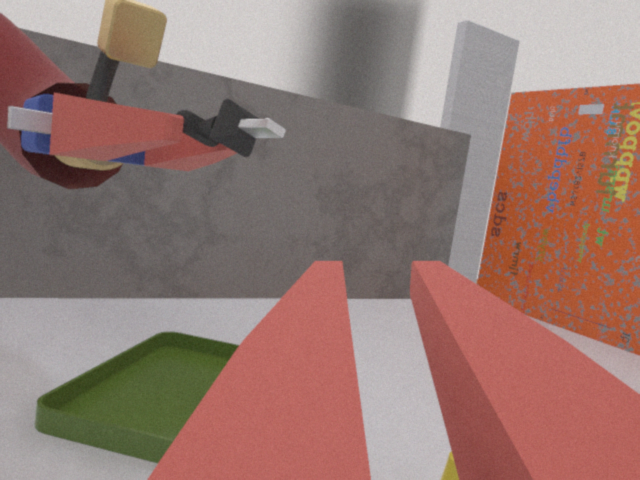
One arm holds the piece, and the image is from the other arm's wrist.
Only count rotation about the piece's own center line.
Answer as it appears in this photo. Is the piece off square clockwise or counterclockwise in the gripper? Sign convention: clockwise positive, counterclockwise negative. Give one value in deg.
17

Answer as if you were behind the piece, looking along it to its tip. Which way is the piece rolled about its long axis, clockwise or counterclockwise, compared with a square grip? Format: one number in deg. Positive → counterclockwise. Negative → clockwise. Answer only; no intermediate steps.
17

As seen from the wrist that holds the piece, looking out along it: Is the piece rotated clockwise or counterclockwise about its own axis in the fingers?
Counterclockwise

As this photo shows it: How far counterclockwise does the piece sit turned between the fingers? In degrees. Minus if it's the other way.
-17
